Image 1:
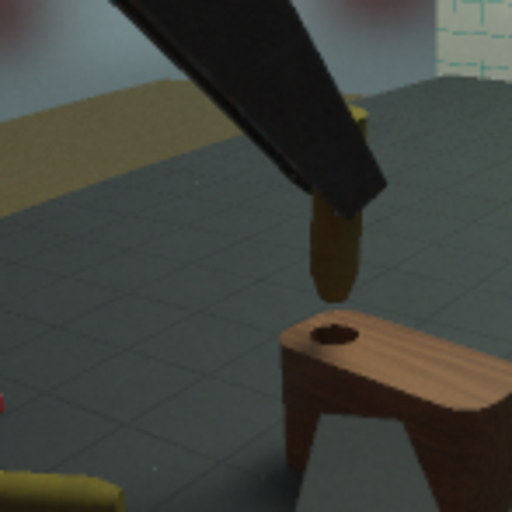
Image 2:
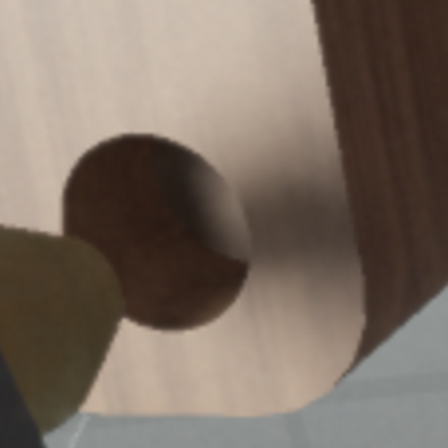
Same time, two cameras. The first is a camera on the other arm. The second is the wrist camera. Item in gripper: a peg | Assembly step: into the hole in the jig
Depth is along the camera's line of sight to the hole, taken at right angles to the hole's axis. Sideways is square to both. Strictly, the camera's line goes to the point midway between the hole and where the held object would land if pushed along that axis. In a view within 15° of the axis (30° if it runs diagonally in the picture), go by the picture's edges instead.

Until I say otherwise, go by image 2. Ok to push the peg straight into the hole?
No. Swing the peg's back end 4.4 degrees toward the bottom of the picture and 4.8 degrees to the far side, pivoting on its tip. Then push it straight in.
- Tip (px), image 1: (333, 296)
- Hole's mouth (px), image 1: (334, 334)
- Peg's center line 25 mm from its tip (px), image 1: (336, 216)
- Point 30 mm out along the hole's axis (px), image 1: (331, 236)
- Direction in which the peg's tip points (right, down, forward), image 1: [-0.02, 0.82, 0.58]
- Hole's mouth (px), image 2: (153, 233)
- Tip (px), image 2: (66, 297)
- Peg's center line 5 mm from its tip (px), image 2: (28, 317)
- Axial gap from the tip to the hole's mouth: 12.0 mm
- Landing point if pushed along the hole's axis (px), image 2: (153, 233)
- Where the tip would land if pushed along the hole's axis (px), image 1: (334, 334)
